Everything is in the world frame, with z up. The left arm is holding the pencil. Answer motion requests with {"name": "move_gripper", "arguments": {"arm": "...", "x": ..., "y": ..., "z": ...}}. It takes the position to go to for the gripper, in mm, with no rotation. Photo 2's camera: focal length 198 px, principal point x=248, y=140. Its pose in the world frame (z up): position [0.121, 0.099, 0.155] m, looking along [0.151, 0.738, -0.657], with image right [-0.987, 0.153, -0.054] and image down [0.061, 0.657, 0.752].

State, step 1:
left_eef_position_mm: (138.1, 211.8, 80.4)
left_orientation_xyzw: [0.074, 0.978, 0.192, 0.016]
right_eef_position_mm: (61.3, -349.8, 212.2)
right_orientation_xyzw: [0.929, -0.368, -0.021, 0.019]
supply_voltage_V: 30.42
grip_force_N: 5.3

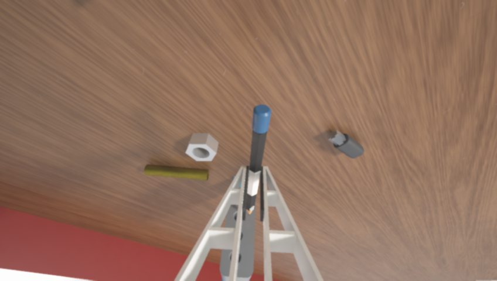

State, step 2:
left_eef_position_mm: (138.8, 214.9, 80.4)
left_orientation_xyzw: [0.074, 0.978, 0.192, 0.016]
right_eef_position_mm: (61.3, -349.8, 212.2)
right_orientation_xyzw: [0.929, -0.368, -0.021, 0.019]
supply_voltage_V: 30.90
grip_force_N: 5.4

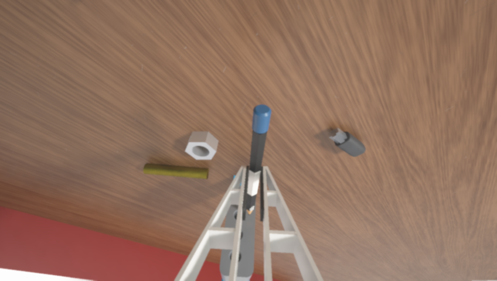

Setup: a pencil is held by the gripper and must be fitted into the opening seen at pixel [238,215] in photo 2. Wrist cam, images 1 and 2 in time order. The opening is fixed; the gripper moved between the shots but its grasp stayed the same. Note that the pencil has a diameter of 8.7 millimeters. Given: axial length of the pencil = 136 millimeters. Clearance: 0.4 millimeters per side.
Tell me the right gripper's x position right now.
61.3
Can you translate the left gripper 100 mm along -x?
{"name": "move_gripper", "arguments": {"arm": "left", "x": 38.8, "y": 214.9, "z": 80.4}}
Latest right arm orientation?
[0.929, -0.368, -0.021, 0.019]
